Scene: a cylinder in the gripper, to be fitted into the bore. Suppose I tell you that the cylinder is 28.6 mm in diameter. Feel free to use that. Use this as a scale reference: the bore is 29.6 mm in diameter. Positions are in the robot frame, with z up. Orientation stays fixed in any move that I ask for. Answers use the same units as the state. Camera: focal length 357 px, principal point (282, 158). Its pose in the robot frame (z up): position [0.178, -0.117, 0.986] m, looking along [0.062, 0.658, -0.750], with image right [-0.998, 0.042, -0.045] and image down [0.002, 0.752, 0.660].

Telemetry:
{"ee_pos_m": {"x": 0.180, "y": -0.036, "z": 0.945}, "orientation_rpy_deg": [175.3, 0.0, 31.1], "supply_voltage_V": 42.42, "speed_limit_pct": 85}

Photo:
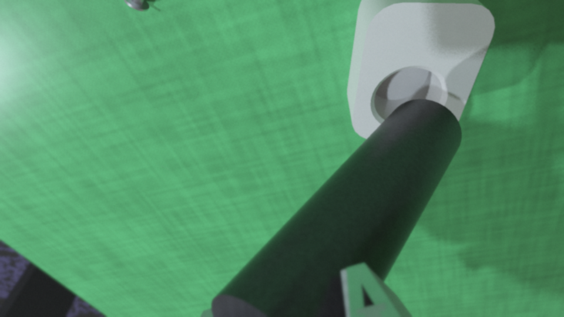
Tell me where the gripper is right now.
{"x": 0.180, "y": -0.036, "z": 0.945}
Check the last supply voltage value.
42.42 V
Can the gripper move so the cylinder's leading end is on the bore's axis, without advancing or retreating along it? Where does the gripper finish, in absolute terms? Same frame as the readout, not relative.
{"x": 0.180, "y": -0.036, "z": 0.945}
